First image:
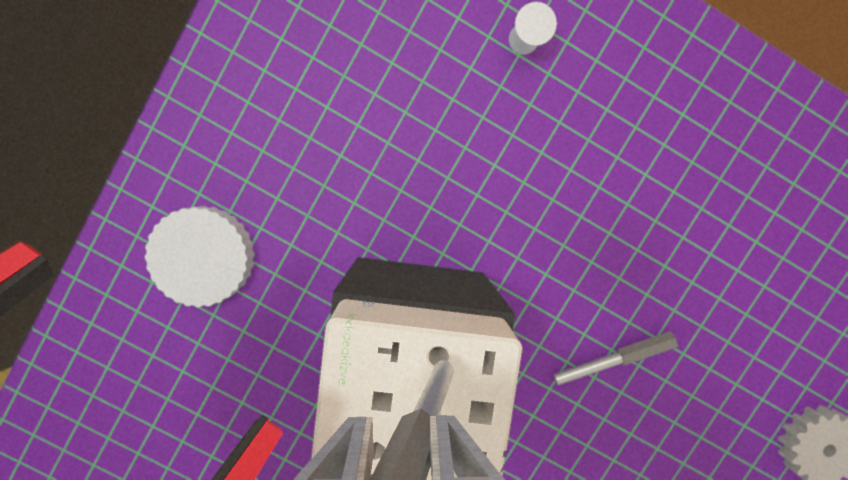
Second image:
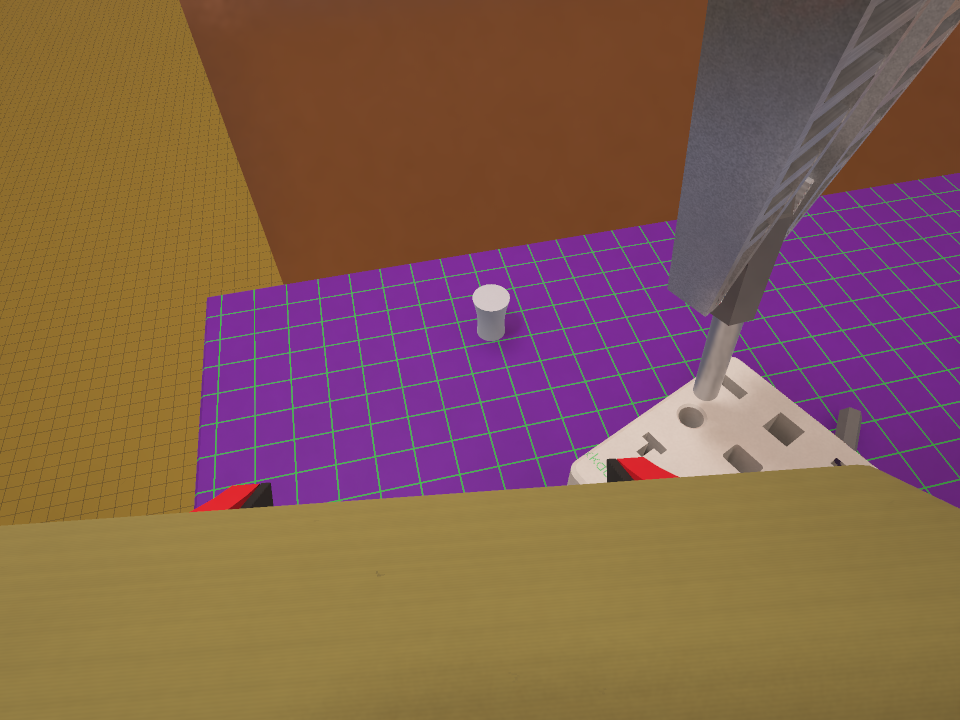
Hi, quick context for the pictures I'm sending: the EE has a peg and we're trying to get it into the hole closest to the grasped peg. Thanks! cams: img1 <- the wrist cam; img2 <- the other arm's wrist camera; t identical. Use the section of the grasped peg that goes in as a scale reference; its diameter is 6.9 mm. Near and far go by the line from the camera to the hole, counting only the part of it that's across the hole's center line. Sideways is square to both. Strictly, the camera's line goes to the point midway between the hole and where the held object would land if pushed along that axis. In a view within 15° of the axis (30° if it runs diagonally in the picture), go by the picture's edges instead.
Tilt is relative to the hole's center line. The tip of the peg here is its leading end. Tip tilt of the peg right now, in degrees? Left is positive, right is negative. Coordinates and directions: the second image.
-3.8°
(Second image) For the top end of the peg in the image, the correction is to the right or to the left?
right
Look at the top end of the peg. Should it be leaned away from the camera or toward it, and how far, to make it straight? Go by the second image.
Away from the camera, 11.5 degrees
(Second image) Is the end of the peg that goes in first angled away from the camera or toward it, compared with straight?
away
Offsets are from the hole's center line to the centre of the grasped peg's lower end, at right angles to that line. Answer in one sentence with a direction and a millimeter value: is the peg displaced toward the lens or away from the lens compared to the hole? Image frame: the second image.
It is displaced 1 mm away from the lens.
